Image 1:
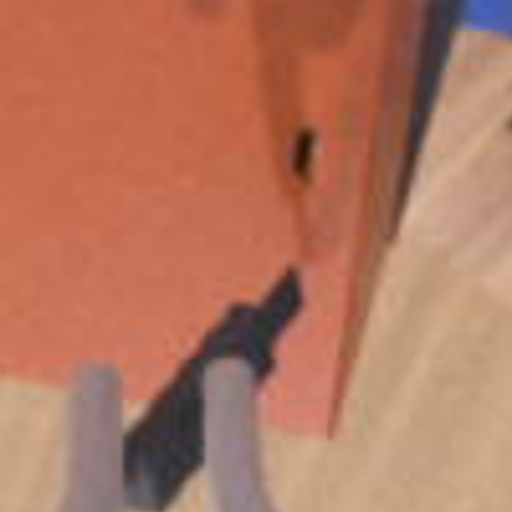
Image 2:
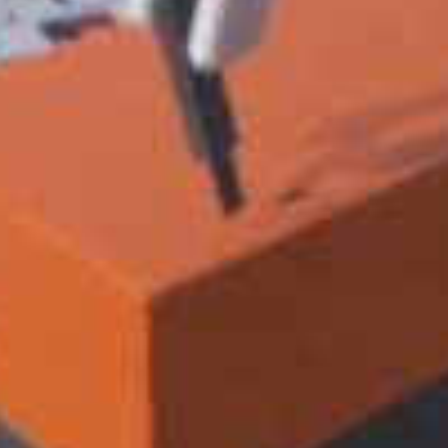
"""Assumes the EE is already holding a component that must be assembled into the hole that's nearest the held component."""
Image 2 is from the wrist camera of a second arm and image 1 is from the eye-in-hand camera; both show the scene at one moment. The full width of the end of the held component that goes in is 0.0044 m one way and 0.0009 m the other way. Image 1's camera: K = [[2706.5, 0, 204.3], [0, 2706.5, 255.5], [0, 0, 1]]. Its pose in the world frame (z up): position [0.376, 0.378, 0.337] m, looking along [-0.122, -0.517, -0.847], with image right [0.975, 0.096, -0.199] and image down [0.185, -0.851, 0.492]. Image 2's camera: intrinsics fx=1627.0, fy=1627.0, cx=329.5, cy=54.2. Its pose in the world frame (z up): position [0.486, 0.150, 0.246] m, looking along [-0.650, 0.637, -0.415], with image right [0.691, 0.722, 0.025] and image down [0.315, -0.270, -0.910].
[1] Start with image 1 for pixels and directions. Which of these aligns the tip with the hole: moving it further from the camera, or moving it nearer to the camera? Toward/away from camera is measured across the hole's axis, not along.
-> nearer
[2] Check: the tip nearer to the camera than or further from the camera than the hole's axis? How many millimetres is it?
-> further, 10.6 mm
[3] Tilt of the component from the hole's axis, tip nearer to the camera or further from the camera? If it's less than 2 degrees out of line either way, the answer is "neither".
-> nearer
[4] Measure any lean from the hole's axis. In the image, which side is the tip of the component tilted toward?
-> Right
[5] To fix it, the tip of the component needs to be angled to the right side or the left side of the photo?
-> It needs to be angled to the left side.
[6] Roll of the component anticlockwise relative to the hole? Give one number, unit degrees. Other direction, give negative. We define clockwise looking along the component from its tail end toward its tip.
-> +15
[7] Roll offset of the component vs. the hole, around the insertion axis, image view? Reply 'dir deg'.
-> ccw 15
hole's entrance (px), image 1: (303, 152)
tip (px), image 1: (296, 283)
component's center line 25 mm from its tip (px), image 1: (158, 456)
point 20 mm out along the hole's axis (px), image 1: (258, 274)
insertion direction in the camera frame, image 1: [0.20, -0.49, 0.85]
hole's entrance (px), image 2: (293, 196)
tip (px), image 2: (233, 212)
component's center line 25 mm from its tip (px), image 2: (180, 19)
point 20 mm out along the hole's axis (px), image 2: (296, 51)
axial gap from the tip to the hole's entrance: 2.3 mm
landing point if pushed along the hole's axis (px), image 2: (233, 229)
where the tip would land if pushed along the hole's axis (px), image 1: (301, 269)
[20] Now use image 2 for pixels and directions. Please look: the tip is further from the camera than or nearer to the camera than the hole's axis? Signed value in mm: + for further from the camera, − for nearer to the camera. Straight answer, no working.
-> -8.1
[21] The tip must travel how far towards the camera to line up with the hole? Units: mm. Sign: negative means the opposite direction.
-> -8.1
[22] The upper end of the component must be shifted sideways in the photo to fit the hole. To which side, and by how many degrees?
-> Right, 14°
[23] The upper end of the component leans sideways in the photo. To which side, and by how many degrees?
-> Left, 14°
